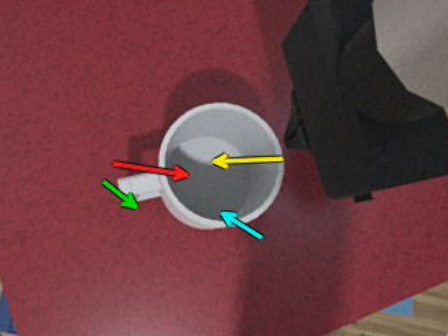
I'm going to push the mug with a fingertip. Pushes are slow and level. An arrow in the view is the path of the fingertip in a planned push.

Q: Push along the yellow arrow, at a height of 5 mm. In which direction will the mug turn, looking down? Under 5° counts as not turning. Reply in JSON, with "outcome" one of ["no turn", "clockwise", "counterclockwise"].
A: {"outcome": "counterclockwise"}
